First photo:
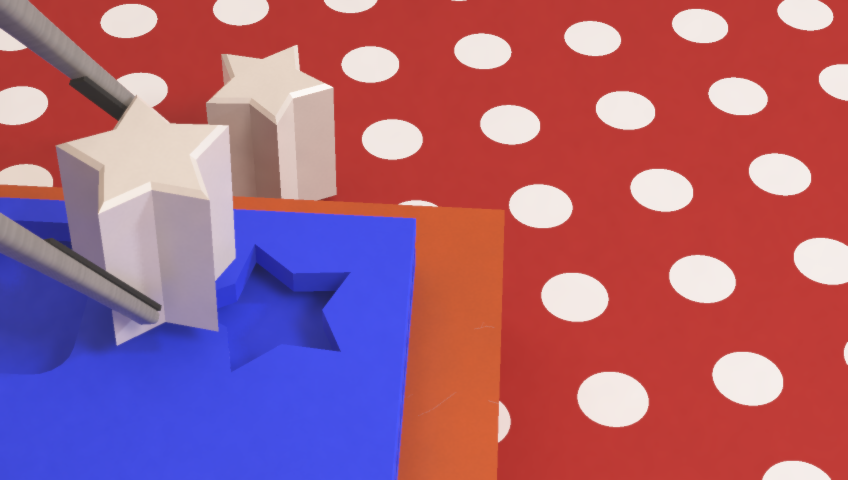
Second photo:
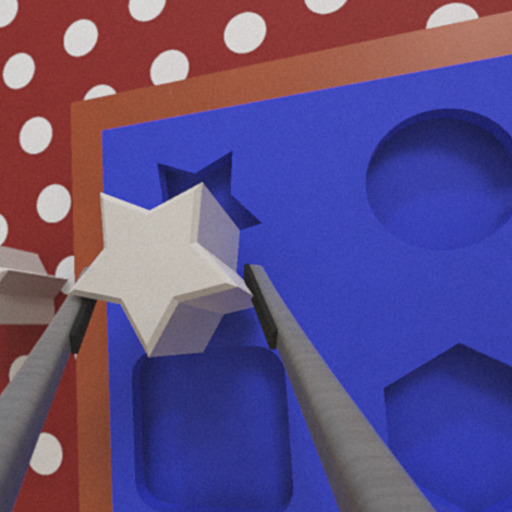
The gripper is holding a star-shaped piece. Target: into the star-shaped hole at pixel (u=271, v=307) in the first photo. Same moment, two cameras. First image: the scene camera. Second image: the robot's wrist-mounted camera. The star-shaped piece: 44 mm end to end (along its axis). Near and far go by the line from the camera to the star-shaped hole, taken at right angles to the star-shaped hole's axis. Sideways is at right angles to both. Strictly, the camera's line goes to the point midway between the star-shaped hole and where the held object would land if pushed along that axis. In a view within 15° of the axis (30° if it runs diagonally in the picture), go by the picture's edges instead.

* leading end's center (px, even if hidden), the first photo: (160, 290)
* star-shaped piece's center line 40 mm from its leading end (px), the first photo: (147, 165)
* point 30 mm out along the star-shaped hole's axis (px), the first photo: (264, 214)
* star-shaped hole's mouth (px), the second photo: (196, 209)
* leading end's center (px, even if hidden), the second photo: (203, 285)
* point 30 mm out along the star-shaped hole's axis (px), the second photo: (160, 181)
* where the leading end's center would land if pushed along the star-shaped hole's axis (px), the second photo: (210, 287)
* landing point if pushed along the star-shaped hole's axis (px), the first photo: (163, 311)
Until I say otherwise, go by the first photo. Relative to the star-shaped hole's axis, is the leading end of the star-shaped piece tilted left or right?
left
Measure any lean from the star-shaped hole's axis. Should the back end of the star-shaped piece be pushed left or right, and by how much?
Left, 2°
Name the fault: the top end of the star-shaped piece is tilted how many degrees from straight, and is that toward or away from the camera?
2 degrees toward the camera
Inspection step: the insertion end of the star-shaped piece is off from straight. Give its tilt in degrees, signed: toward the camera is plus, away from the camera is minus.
-2°
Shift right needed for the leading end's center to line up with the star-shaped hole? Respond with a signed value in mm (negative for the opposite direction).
25.0
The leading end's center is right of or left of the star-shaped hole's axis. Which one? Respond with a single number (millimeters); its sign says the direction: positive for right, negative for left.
-25.0
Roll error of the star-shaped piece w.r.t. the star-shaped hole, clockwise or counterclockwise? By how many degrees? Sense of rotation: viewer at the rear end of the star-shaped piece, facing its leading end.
clockwise, 2°
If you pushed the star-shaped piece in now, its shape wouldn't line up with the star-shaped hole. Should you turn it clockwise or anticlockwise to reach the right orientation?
Turn it anticlockwise.
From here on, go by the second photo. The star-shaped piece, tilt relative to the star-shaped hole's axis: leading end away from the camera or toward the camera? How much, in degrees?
away, 1°
